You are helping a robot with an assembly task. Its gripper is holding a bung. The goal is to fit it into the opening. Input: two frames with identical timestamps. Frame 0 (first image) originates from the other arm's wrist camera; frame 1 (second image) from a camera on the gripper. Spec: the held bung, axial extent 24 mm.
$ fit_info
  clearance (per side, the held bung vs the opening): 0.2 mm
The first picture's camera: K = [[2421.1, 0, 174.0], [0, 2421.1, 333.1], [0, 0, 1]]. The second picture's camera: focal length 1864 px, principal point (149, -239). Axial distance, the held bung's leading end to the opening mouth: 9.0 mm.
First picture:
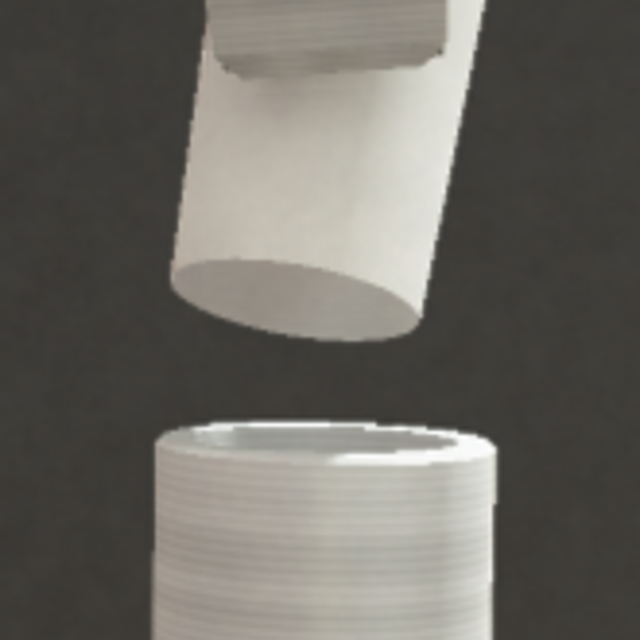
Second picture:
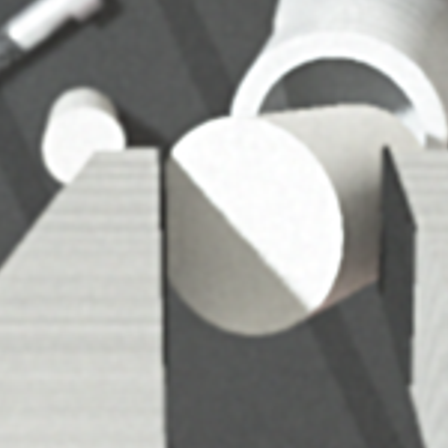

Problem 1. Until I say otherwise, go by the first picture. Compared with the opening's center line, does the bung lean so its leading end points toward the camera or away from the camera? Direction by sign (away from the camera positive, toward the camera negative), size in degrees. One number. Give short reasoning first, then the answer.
If it were straight, the bung would be seen about 87° from end-on
It's seen about 106° from end-on
Its tail end leans 106 - 87 = 19° away from the camera, so its leading end points toward the camera
=> -19
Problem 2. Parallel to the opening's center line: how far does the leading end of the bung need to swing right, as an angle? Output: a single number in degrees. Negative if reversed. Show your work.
Leading end at (294, 301)
10 mm back along its center line: (319, 153)
If it were straight, that would be at (297, 142)
The difference has a component of 22.1 px right
At about 15.77 px/mm, that's 22.1 / 15.77 = 1.4 mm
Its tail end leans asin(1.4 / 10) = 8° that way, so its leading end points left
=> 8
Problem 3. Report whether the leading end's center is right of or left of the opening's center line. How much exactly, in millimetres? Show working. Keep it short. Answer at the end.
Leading end at (294, 301), opening at (325, 438)
Gap along the axis ≈ 9.0 mm
Pushed straight in, it lands at (291, 443)
Its miss has a component of 33.3 px left
Scale that way ≈ 15.67 px/mm
Offset = 33.3 / 15.67 = 2.1 mm
=> 2.1 mm left
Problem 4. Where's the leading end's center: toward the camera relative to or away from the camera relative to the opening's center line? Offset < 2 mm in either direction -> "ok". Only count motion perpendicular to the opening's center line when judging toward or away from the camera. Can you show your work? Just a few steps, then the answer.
The first picture: leading end at (294, 301), opening at (325, 438)
The second picture: leading end at (360, 188), opening at (337, 139)
Let g be the gap along the axis, d the offset away from the first picture's camera, and s the offset to the right in the first picture
s ≈ -2.1 mm
In the first picture it looks 8.6 mm out along the axis: 0.99 g + 0.1 d = 8.6
In the second picture it looks 3.6 mm across the axis (right is positive): -0.94 d - 0.35 s = 3.6
Solving: g = 9.0 mm, d = -3.0 mm
=> toward
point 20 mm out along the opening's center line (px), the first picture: (331, 127)
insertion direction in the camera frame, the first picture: [-0.02, 1.00, 0.06]
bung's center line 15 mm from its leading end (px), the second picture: (290, 211)
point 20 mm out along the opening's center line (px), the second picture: (314, 201)
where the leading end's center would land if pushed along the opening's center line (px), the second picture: (368, 161)
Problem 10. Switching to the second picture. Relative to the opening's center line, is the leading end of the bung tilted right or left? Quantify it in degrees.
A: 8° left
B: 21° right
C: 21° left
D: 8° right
B
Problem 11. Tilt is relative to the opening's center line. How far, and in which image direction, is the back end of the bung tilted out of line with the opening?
21° to the left
